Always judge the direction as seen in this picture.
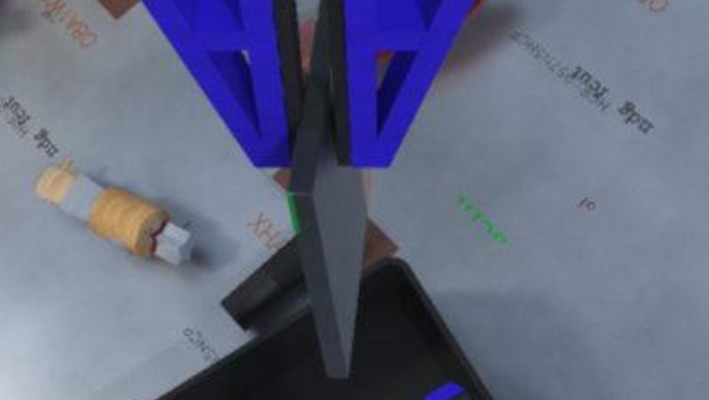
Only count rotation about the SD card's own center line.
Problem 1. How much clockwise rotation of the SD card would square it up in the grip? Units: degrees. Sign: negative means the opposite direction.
-5.2
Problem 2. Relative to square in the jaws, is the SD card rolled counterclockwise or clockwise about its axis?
Clockwise
